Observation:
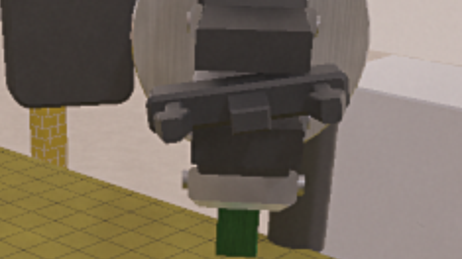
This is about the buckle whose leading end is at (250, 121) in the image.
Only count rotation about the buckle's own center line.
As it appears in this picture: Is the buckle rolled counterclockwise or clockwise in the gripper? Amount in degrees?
Counterclockwise, 9.0 degrees
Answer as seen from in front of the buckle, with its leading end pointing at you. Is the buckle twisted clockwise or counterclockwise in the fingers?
Counterclockwise
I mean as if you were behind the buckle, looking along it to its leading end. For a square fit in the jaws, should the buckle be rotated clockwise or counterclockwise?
Counterclockwise
